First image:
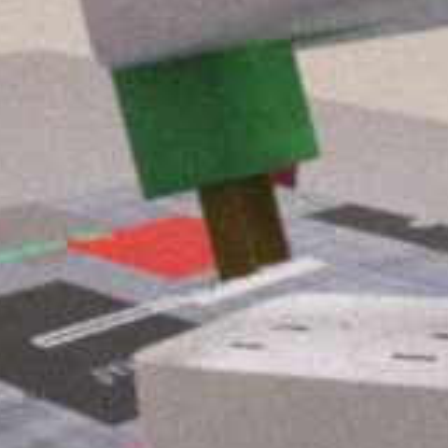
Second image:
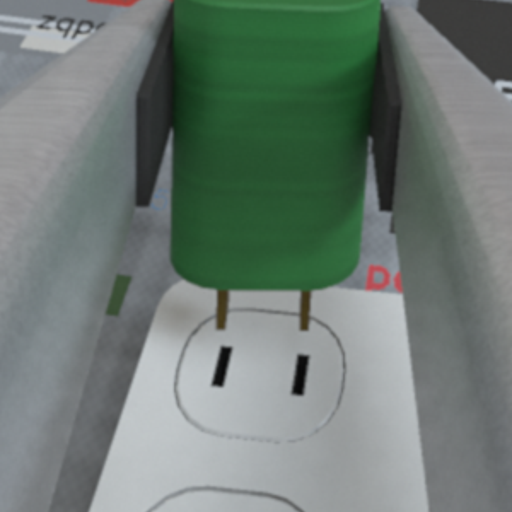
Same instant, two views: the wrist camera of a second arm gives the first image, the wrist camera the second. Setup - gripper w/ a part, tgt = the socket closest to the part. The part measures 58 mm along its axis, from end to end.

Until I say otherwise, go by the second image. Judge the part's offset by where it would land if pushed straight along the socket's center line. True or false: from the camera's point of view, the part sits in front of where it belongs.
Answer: False
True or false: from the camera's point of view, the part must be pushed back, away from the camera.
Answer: False
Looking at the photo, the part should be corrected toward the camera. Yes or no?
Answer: Yes
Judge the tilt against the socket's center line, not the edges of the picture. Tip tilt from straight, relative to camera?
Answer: 11° toward the camera.
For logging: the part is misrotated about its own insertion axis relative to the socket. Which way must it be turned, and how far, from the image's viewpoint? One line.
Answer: clockwise 7 degrees
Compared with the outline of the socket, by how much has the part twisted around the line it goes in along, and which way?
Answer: Anticlockwise, 7°.
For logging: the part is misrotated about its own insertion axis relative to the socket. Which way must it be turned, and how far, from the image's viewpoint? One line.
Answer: clockwise 7 degrees
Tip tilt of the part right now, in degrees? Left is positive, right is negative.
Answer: +2°
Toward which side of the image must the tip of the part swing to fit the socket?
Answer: Right
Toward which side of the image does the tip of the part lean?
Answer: Left
